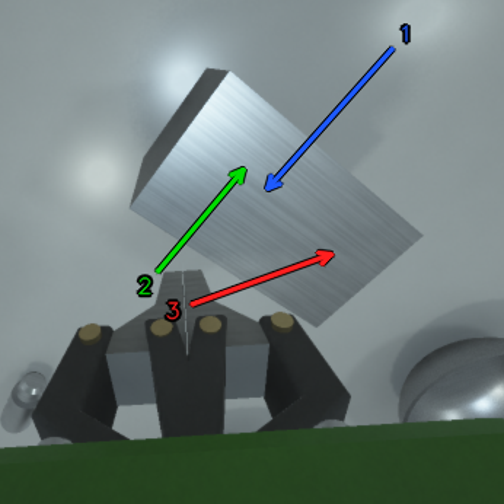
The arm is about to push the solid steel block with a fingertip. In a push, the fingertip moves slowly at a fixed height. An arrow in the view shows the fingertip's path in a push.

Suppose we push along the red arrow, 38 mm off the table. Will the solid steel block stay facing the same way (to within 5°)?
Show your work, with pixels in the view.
The push goes from (192, 304) to (331, 254).
In the view, it goes mostly right.
The center of mass is at (257, 189). Projected to the push's height, it's at (260, 193).
The push's line passes below the center of mass.
Pushing right, below the center of mass, turns it counterclockwise.
Answer: No.
